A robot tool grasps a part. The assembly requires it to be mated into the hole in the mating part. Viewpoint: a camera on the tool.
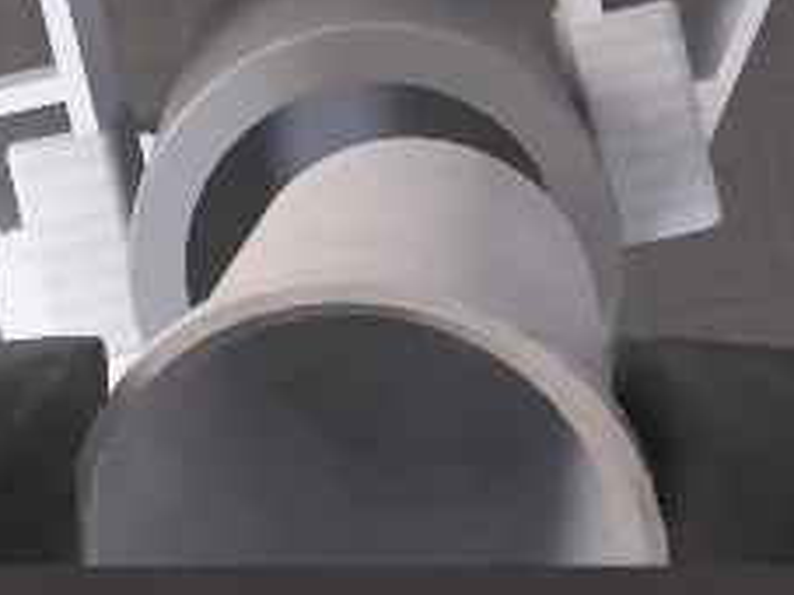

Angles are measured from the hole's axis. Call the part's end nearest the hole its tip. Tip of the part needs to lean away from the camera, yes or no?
Yes
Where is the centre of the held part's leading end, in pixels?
[415, 308]
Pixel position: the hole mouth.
[375, 267]
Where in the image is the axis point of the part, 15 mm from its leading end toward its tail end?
[393, 414]
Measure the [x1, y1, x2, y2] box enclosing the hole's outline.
[185, 82, 566, 446]
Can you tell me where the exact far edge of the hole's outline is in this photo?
[396, 445]
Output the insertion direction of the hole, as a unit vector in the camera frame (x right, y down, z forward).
[0.00, -0.17, 0.99]
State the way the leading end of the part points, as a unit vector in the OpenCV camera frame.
[0.14, -0.21, 0.97]
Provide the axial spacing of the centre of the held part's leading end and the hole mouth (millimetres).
7.7
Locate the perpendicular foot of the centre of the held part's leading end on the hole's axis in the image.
[379, 308]
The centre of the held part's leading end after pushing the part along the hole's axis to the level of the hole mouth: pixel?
[410, 268]
